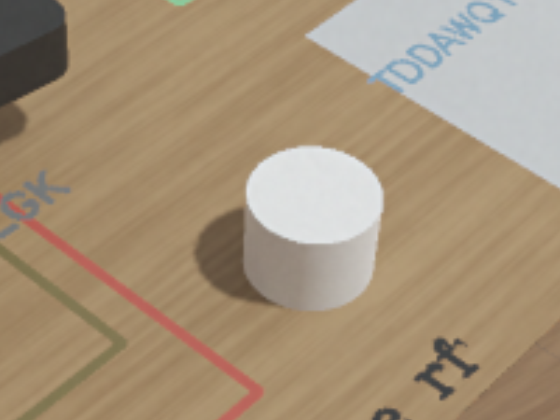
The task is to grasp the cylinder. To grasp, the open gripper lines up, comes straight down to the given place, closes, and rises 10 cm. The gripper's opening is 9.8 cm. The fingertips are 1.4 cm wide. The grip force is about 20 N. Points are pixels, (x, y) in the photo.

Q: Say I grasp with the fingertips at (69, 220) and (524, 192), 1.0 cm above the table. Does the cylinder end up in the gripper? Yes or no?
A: Yes
